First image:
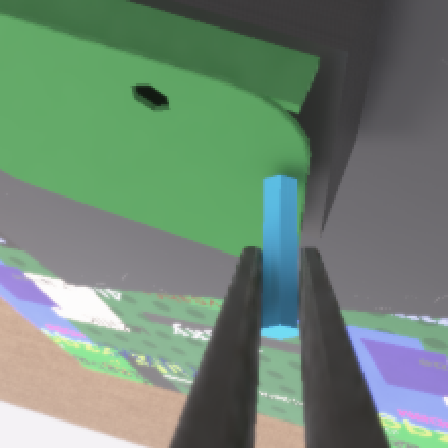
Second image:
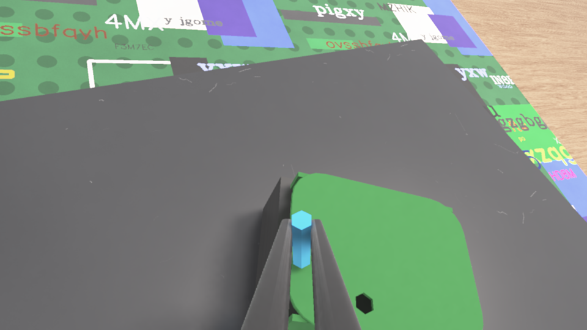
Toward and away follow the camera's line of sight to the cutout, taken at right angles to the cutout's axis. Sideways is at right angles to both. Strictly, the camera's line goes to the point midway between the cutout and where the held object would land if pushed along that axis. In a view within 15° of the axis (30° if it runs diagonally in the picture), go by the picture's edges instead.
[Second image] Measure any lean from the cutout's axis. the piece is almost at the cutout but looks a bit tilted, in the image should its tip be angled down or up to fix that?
its tip should be angled up.
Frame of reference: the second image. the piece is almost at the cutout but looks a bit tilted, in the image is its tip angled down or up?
its tip is angled down.
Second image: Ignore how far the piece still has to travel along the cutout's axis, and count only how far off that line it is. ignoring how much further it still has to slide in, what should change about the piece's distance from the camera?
make it farther
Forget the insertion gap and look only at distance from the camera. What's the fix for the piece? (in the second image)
Move it away from the camera.
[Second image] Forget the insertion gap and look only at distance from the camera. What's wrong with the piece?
Too close to the camera.
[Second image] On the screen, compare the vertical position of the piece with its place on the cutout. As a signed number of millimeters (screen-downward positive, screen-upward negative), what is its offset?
-34.3 mm
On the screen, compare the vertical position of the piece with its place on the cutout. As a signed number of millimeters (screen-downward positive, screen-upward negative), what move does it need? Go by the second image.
+34.3 mm
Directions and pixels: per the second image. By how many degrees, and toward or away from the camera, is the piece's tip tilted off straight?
13 degrees, away from the camera.
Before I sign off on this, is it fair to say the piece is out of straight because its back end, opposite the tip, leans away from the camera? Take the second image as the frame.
No
